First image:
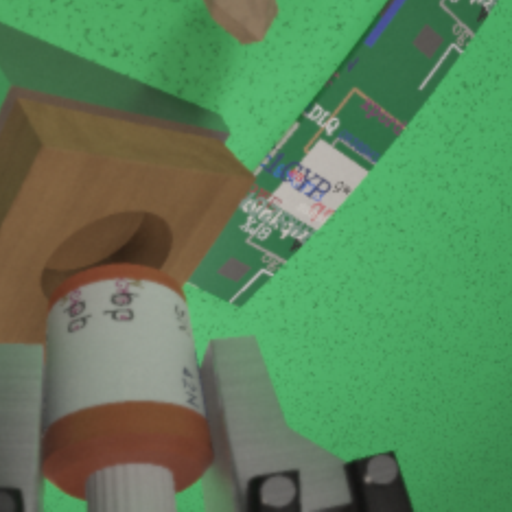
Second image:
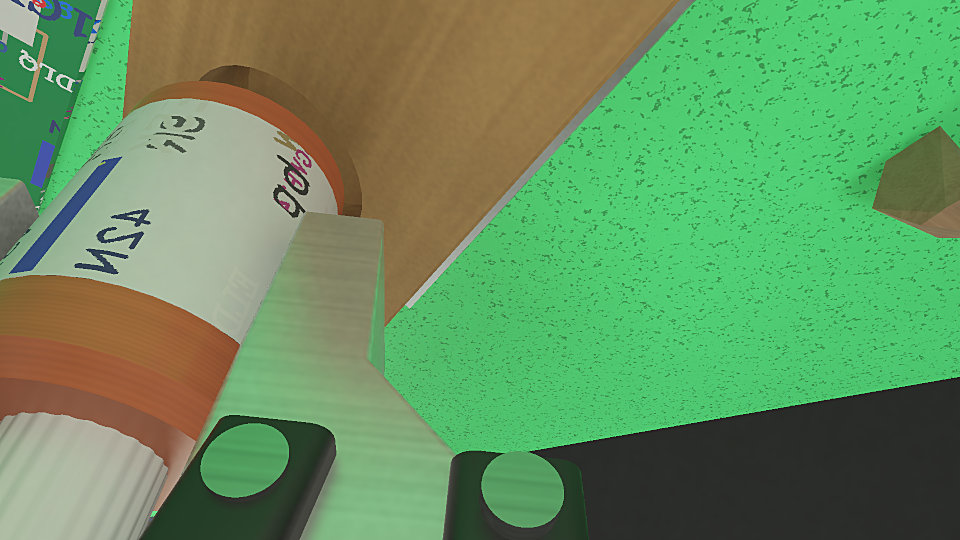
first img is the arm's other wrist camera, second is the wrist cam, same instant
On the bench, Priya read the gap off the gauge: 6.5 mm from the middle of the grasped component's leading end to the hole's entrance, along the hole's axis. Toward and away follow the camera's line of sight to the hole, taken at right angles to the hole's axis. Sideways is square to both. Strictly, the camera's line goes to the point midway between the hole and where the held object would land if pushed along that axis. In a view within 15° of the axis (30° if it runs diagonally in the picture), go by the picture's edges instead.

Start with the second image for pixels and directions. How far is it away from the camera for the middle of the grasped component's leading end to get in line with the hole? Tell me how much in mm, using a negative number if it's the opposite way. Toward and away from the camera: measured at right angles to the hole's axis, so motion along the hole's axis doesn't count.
3
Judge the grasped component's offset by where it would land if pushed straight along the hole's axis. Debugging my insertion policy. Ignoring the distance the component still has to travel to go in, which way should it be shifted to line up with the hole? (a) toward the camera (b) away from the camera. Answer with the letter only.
b
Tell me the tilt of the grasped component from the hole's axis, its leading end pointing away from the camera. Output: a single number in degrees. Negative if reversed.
14
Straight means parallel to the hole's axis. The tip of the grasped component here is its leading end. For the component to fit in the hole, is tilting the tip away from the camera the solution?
No
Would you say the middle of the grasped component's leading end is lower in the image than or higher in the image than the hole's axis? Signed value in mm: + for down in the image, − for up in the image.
-2
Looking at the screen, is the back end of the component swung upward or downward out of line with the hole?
downward
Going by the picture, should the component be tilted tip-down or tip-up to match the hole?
tip-down
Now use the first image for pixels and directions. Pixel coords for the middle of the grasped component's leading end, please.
(116, 301)
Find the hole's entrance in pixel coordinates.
(108, 263)
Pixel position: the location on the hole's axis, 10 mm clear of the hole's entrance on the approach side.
(130, 301)
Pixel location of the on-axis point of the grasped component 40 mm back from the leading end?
(130, 495)
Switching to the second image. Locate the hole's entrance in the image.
(274, 165)
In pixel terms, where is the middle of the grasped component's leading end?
(242, 168)
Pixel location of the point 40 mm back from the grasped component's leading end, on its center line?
(66, 487)
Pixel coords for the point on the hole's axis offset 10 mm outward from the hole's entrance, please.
(221, 205)
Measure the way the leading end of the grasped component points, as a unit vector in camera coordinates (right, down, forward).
[0.07, -0.72, 0.69]
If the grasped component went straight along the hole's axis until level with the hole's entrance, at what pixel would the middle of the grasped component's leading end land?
(276, 143)
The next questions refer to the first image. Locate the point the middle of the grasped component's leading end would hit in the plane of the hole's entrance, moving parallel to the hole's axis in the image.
(103, 277)
